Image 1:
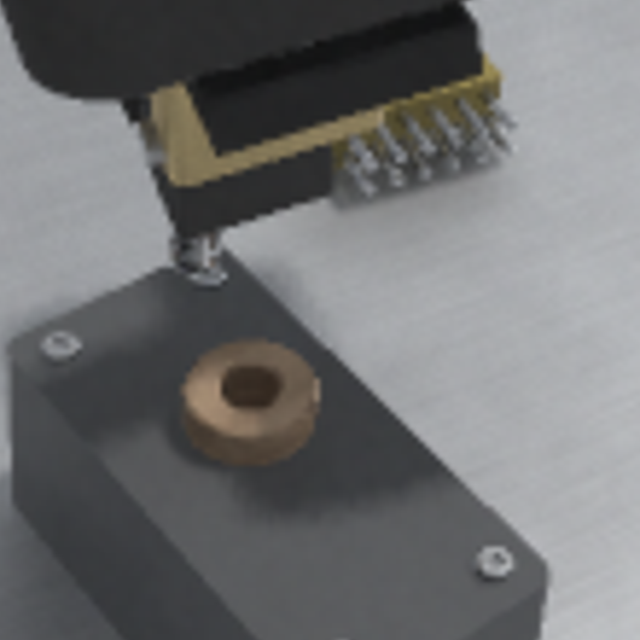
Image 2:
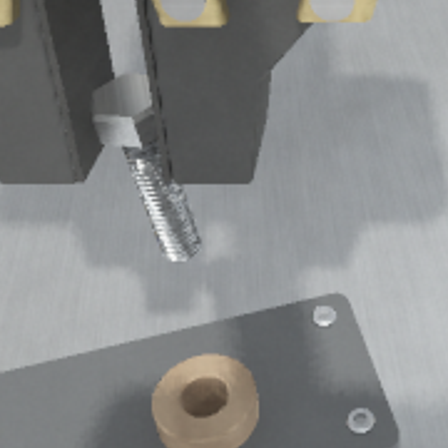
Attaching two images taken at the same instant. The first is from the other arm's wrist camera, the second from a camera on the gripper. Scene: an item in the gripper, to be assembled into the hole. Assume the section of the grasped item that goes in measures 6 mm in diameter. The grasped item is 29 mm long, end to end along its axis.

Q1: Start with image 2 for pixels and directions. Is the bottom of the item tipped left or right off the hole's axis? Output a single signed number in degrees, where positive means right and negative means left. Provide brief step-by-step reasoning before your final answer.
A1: Bottom at (182,247)
20 mm back along its center line: (146,146)
If it were straight, that would be at (159,140)
The difference has a component of 13.8 px left
At about 7.94 px/mm, that's 13.8 / 7.94 = 1.7 mm
Its top leans asin(1.7 / 20) = 5° that way, so its bottom points right
=> 5

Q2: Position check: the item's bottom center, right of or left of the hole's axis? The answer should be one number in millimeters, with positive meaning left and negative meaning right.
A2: -1.5

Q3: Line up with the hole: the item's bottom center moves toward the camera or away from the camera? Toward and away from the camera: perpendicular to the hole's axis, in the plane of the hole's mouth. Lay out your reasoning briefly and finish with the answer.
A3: Image 2: bottom at (182,247), hole at (204,394)
Image 1: bottom at (193,257), hole at (251,385)
Let g be the gap along the axis, d the offset away from image 2's camera, and s the offset to the right in image 2
s ≈ 1.5 mm
In image 2 it looks 21.2 mm out along the axis: 0.59 g + 0.81 d - 0.01 s = 21.2
In image 1 it looks 14.3 mm out along the axis: 0.69 g - 0.45 d + 0.57 s = 14.3
Solving: g = 24.8 mm, d = 8.1 mm
=> toward

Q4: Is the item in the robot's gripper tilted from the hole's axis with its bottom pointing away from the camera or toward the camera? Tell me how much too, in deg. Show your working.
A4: Bottom at (182,247)
20 mm back along its center line: (146,146)
If it were straight, that would be at (159,140)
The difference has a component of 3.3 px toward the camera
At about 4.64 px/mm, that's 3.3 / 4.64 = 0.7 mm
Its top leans asin(0.7 / 20) = 2° that way, so its bottom points away from the camera
=> away, 2 degrees
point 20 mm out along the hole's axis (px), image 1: (257,266)
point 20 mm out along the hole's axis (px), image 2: (185,313)
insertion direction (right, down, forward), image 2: [0.00, 0.76, 0.65]
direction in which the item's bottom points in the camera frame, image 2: [0.07, 0.72, 0.69]
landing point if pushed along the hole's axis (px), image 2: (204,352)
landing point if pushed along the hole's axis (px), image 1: (188,408)
